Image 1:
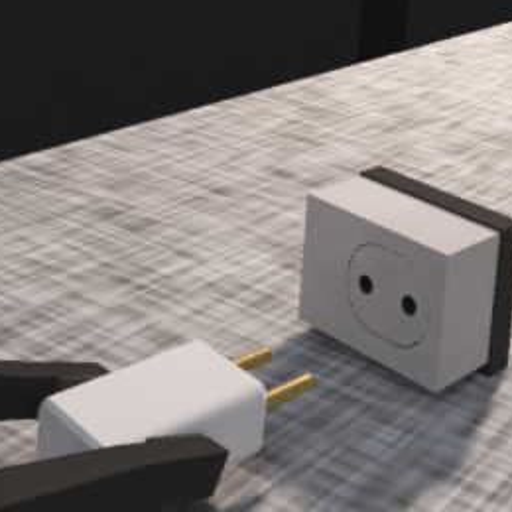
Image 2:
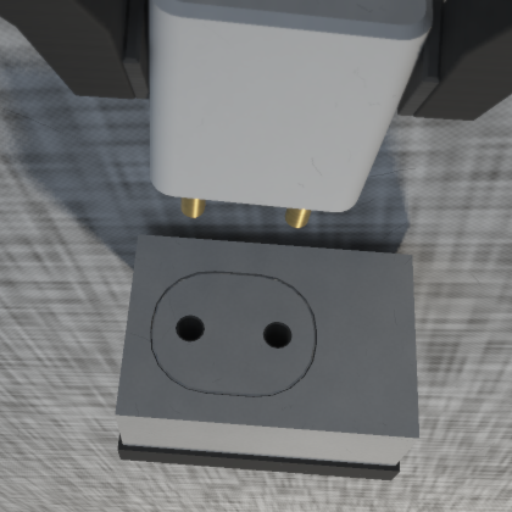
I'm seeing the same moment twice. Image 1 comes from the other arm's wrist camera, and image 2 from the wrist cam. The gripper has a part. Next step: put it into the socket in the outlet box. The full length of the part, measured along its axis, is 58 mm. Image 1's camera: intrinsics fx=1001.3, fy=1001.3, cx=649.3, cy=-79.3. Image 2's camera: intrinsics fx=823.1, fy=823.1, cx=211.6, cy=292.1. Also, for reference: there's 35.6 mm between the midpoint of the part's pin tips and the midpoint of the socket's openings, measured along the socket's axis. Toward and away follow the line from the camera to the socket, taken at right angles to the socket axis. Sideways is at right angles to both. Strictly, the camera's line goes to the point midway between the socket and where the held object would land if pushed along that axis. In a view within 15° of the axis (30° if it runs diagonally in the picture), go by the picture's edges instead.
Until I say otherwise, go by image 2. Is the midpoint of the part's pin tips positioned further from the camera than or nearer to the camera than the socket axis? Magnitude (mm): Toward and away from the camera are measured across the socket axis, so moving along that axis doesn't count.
8.1 mm further
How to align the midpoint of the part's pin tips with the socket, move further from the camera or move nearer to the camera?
nearer
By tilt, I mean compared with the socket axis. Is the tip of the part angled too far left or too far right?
Too far left
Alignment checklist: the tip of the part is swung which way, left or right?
left
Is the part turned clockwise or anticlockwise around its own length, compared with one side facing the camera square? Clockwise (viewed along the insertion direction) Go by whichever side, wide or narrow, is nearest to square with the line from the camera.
anticlockwise
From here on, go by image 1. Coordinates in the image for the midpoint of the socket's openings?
[386, 294]
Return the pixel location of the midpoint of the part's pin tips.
[288, 366]
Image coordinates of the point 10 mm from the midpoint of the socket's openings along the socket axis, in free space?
[361, 306]
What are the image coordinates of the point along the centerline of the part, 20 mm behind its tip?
[222, 396]
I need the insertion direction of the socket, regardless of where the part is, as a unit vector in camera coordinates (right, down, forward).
[0.54, -0.03, 0.84]
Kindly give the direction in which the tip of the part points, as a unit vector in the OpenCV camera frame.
[0.57, -0.02, 0.82]
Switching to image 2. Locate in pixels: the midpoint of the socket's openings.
[233, 331]
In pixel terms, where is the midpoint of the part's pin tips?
[244, 213]
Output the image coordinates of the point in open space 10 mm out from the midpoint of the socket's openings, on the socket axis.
[236, 312]
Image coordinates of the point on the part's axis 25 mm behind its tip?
[261, 130]
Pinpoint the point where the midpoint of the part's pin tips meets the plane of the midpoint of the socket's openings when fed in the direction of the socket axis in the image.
[235, 297]
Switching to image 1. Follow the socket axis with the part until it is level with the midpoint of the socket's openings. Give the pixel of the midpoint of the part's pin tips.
[385, 320]
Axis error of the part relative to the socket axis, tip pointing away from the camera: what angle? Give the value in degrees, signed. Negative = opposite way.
-2.1
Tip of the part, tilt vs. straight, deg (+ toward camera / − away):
2.1°
